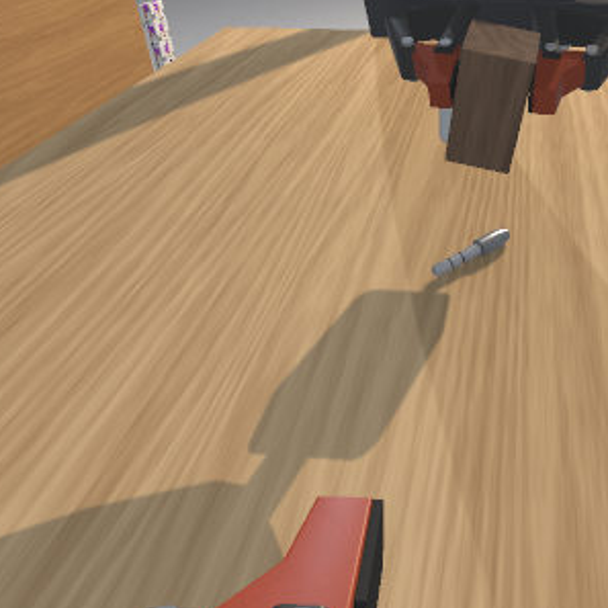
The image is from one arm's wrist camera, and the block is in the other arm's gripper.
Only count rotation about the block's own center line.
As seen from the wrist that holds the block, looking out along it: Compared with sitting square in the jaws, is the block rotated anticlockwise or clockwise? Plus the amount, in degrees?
anticlockwise, 11 degrees
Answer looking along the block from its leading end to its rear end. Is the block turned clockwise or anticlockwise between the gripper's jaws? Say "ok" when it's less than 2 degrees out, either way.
clockwise
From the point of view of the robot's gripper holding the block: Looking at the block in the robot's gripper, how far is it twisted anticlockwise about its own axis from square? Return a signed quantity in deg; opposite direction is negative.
11
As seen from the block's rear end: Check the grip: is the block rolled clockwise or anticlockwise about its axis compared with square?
anticlockwise
